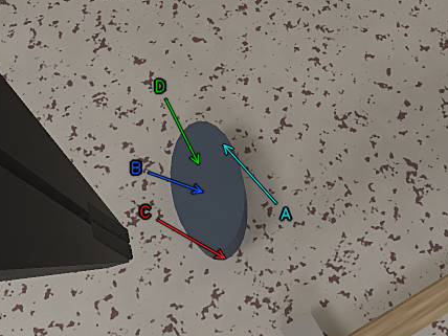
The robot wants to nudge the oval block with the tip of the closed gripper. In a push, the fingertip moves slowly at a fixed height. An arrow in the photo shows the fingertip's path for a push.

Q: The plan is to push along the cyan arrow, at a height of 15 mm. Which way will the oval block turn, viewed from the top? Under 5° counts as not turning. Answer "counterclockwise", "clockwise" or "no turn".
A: counterclockwise
